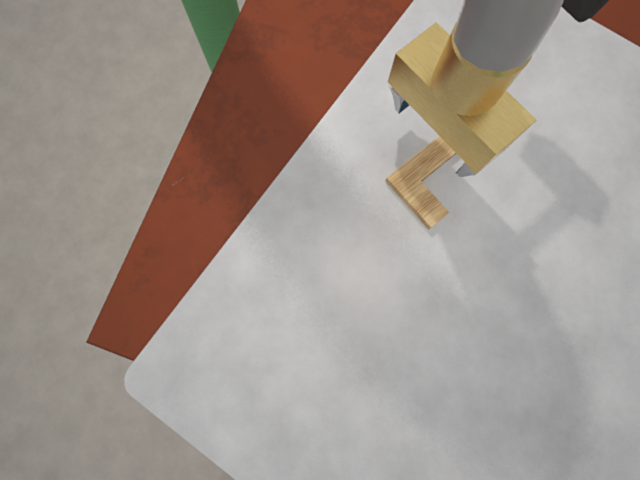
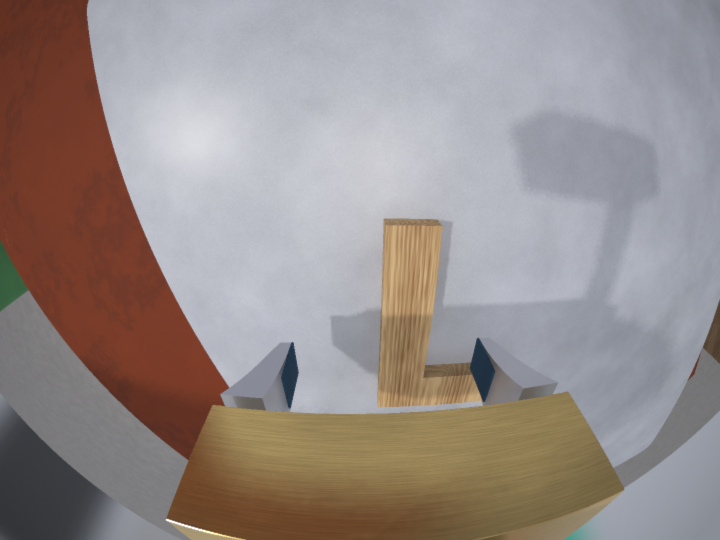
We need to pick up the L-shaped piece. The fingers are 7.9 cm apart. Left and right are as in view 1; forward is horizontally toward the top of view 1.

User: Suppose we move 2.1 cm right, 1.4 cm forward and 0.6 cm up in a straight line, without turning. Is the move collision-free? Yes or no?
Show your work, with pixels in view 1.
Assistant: Path of the gripper's tip: (433, 137) to (456, 121)
Height above the table: 2.9 cm to 3.4 cm
Nothing is in the way.
Answer: Yes
